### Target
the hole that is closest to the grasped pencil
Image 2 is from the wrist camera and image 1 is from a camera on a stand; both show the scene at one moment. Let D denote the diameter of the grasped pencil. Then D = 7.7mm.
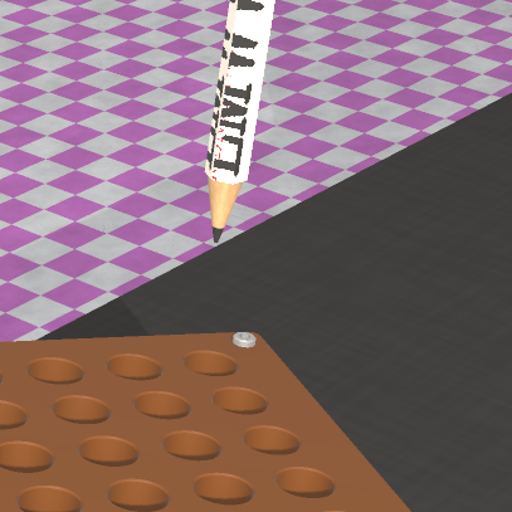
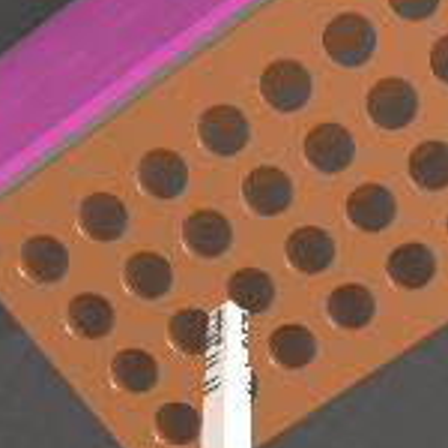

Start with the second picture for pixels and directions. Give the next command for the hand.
Shift the grasped pencil 5.3 mm left. Then guide it straight in.
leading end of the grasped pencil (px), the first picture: [215, 242]
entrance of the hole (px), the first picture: [191, 445]
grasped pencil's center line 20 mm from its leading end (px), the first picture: [231, 138]
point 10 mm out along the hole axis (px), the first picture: [199, 398]
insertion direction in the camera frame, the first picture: [-0.18, 0.91, 0.38]
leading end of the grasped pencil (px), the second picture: [228, 299]
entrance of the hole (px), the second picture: [206, 234]
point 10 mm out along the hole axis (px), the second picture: [205, 247]
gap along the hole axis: 44.1 mm
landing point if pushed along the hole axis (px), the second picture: [229, 235]
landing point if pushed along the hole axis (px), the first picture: [183, 457]
